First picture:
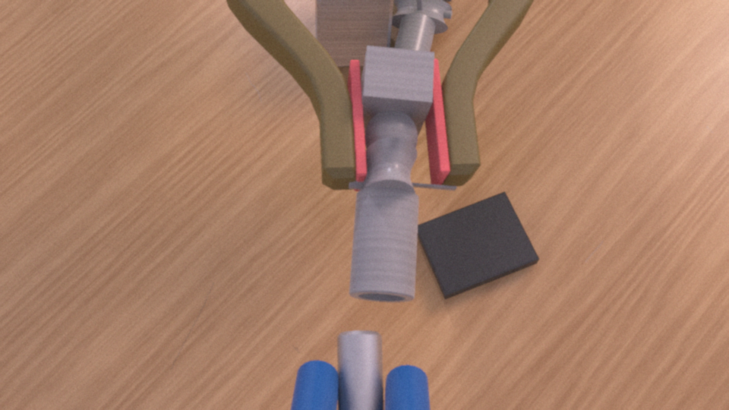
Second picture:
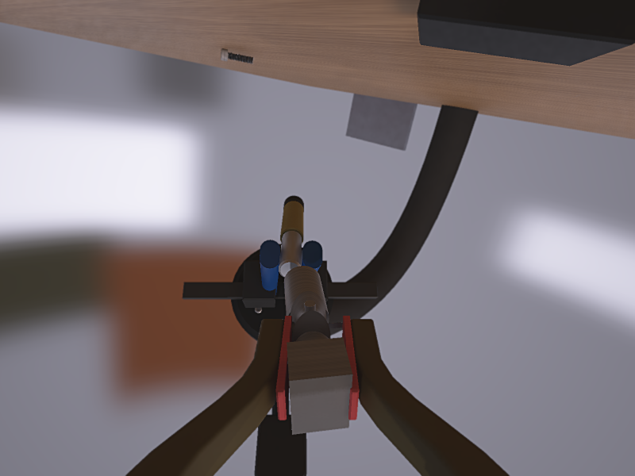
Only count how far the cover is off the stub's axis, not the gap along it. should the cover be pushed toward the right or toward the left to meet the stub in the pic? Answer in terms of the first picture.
toward the left
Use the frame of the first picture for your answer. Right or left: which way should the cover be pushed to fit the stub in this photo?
It should be pushed to the left.
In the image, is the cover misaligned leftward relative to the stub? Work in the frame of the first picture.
No
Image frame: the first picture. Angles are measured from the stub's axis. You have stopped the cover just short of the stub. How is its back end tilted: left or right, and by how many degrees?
Right, 5°
